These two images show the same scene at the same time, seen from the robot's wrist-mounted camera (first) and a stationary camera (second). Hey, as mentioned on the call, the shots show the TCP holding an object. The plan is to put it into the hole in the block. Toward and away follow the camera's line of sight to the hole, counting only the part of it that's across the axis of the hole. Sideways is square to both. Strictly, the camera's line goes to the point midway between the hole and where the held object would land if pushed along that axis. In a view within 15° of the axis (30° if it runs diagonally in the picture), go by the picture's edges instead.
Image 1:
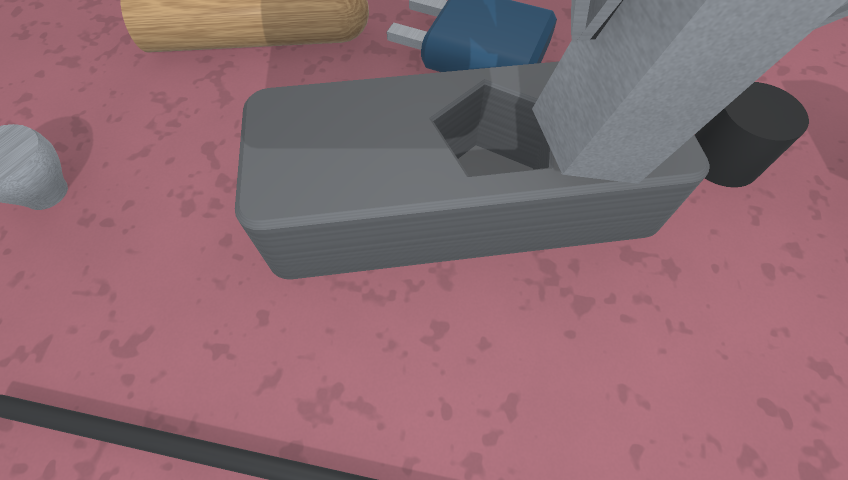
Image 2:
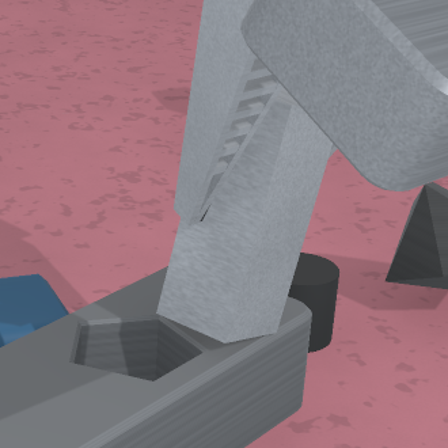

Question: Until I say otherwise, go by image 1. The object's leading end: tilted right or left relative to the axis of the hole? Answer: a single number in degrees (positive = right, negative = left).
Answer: -11.0

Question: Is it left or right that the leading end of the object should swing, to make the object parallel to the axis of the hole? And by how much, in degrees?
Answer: Right, 11.0°

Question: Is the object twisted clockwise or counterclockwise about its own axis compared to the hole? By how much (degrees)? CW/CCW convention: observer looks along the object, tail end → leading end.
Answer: Clockwise, 8.3°

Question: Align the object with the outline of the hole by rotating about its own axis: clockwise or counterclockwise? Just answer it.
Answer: Counterclockwise

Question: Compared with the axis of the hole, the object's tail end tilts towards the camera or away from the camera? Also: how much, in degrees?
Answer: Towards, 1.1°

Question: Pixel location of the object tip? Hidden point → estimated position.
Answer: (593, 133)

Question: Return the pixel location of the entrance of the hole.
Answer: (497, 127)

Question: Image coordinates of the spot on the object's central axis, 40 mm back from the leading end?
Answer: (696, 6)

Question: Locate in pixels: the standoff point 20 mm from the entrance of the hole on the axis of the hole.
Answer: (509, 70)

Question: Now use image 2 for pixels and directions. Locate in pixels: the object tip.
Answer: (213, 314)

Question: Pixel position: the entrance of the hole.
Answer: (134, 344)

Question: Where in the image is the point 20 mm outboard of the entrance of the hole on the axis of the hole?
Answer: (137, 277)

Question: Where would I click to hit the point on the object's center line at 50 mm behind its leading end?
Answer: (260, 143)

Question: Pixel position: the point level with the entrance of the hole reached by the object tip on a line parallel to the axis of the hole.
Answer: (213, 324)

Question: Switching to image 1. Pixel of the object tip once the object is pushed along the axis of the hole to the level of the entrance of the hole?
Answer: (589, 141)
